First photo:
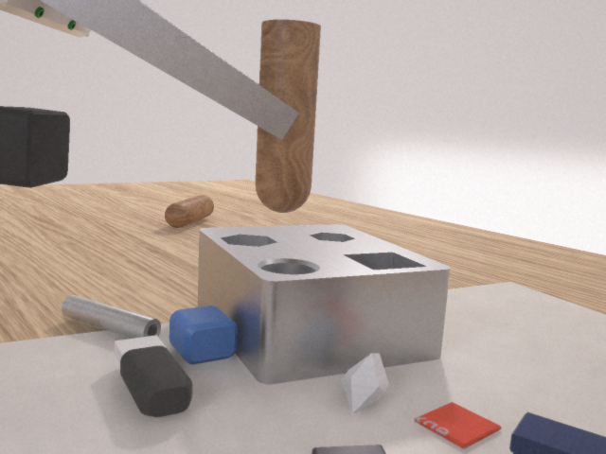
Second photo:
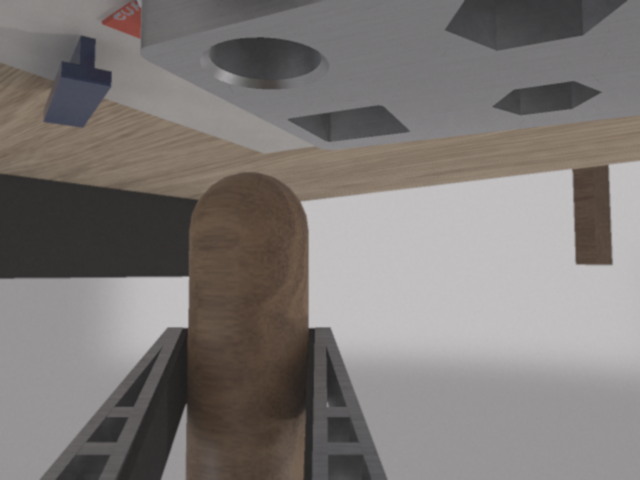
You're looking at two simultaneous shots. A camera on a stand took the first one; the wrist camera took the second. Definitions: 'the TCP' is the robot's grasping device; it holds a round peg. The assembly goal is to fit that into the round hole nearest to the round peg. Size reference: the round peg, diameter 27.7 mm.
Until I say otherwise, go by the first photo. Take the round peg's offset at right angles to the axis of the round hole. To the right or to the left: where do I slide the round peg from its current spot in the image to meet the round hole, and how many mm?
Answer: To the right, 4.8 mm
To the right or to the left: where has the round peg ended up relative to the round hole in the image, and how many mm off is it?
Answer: To the left, 4.8 mm
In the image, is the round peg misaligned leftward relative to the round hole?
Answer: Yes
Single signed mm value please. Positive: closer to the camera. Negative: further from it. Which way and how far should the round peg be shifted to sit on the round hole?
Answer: -2.6
